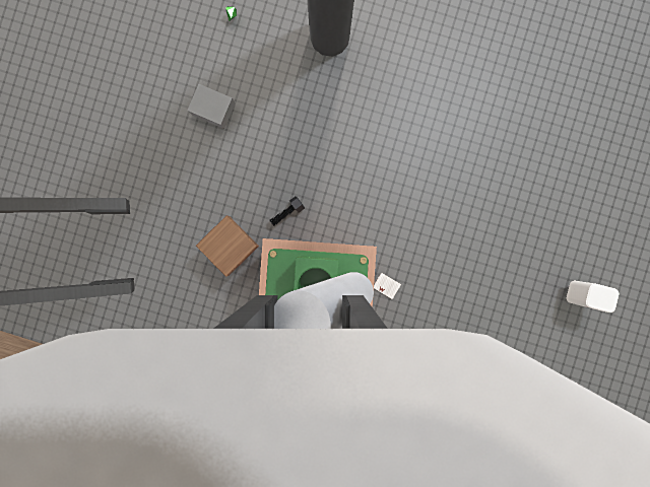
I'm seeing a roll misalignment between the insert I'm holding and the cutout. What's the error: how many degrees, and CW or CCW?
4° CCW

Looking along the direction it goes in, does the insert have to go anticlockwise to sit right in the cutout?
No

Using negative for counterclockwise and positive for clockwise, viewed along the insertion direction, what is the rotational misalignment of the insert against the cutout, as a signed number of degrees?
-4°

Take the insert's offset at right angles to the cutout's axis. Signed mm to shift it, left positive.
32.1 mm

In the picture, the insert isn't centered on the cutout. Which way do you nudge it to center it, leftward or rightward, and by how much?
Leftward, 32.1 mm

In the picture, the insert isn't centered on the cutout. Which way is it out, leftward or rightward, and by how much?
Rightward, 32.1 mm

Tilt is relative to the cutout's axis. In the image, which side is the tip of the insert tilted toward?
Right

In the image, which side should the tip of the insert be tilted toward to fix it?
Left

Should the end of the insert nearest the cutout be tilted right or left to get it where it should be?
left
